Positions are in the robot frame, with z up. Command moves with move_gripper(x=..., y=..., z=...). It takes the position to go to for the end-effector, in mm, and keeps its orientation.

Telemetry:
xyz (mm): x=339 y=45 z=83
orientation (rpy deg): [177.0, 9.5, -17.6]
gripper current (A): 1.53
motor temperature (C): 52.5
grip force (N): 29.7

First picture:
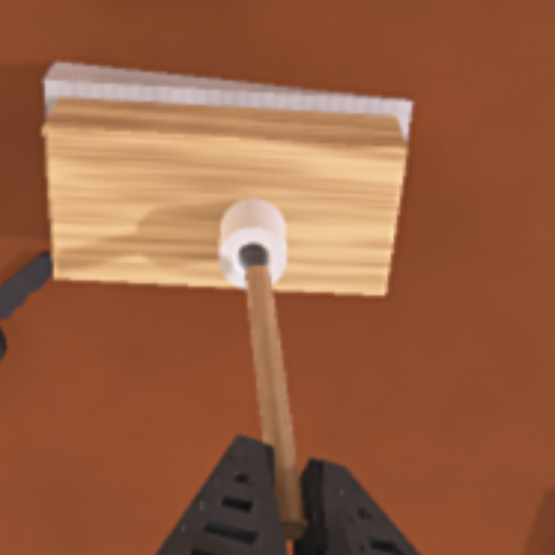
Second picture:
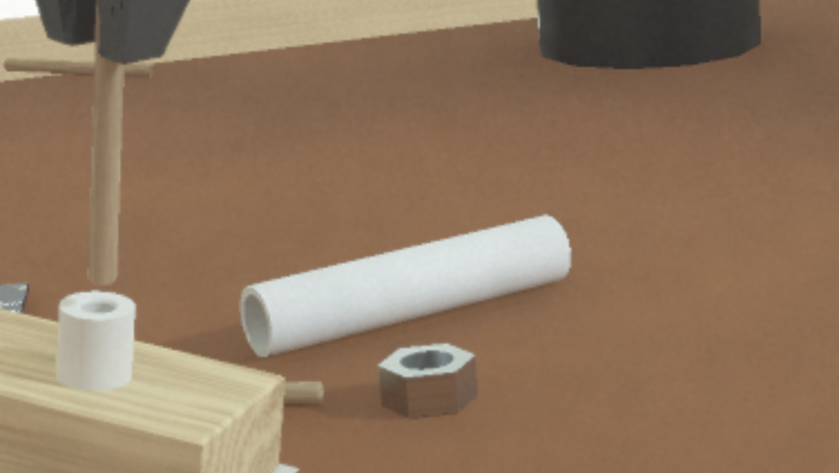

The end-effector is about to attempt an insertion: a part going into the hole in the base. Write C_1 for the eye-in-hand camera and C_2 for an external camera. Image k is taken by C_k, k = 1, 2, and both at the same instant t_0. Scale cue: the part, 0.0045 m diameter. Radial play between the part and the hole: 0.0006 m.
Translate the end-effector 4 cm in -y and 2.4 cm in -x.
move_gripper(x=315, y=5, z=83)
